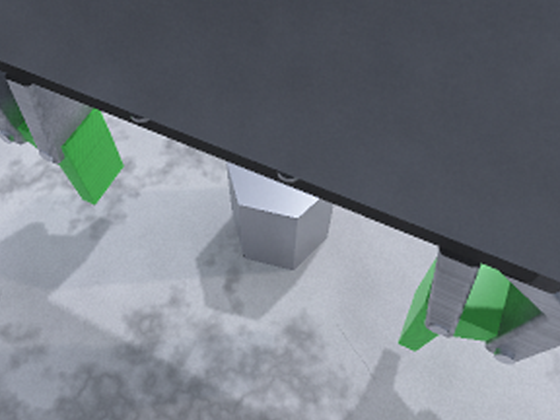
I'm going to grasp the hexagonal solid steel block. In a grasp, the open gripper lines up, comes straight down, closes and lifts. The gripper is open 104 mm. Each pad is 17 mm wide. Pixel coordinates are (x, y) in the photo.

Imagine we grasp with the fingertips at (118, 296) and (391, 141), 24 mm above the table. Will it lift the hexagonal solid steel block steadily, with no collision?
Yes
